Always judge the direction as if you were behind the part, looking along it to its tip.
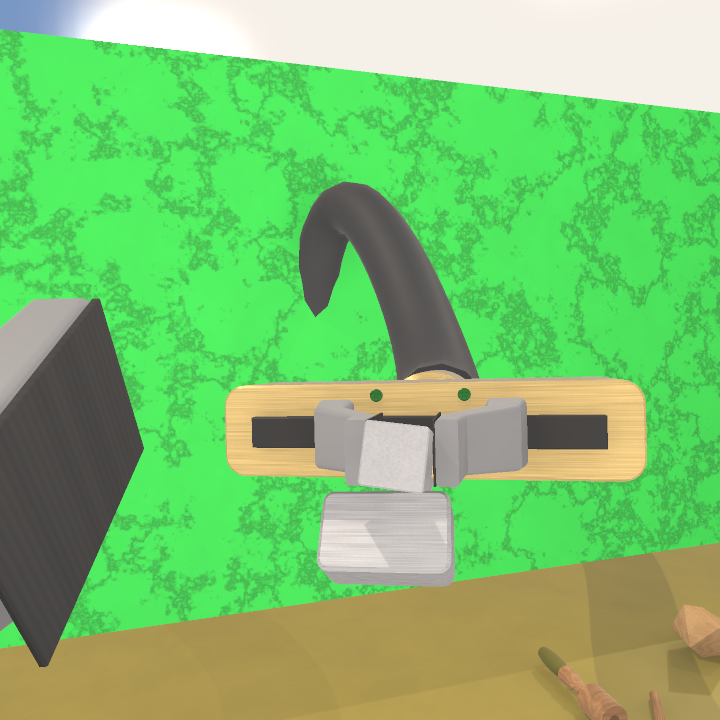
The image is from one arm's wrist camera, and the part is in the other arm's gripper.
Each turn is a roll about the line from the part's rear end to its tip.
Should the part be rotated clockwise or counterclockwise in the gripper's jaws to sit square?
clockwise

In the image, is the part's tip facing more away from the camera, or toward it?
toward

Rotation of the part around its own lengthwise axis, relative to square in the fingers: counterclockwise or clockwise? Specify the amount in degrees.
counterclockwise, 7°
